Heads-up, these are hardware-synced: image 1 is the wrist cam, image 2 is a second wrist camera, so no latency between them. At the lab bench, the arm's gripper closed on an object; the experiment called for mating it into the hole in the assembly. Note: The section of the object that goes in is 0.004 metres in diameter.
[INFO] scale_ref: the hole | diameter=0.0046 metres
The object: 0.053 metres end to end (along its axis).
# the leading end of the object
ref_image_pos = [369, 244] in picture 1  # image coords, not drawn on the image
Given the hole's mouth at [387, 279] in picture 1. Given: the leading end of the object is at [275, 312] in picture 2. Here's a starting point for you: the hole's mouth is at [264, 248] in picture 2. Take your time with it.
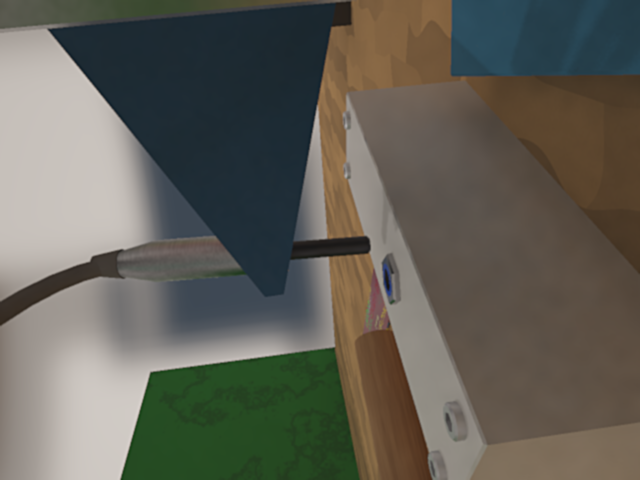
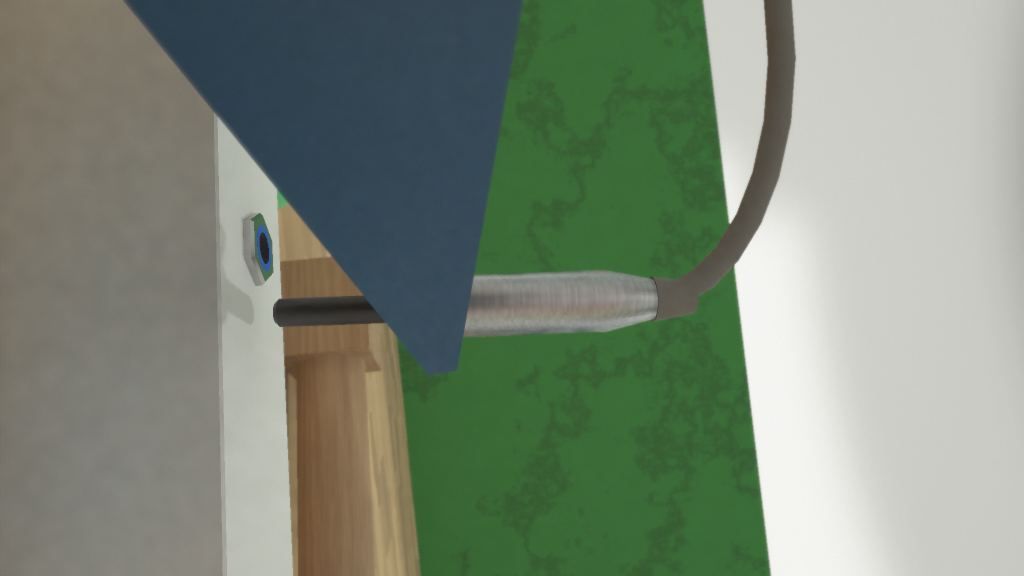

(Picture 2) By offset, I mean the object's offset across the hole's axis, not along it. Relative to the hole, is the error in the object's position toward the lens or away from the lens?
Toward the lens

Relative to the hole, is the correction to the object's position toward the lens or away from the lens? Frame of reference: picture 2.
Away from the lens

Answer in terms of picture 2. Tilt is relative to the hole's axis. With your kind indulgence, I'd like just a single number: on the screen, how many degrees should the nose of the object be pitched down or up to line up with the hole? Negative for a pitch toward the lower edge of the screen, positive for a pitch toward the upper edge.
-4°

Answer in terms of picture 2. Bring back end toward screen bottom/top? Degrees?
Toward screen top, 4°

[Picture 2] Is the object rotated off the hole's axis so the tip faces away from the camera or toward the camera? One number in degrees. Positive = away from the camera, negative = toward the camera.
+1

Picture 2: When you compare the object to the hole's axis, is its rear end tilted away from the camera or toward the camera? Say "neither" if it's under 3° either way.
neither
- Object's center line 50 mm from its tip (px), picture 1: [137, 262]
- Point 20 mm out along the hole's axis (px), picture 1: [287, 292]
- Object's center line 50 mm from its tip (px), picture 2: [630, 299]
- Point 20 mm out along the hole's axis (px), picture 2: [404, 234]
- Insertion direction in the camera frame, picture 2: [-0.99, 0.10, -0.08]
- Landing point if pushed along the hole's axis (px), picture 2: [264, 314]
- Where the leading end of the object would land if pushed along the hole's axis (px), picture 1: [376, 243]

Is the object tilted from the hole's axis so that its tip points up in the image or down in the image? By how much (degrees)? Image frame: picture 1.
Down, 3°

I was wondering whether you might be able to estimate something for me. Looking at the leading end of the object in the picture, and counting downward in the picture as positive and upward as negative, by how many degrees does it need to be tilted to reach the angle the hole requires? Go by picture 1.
-3°
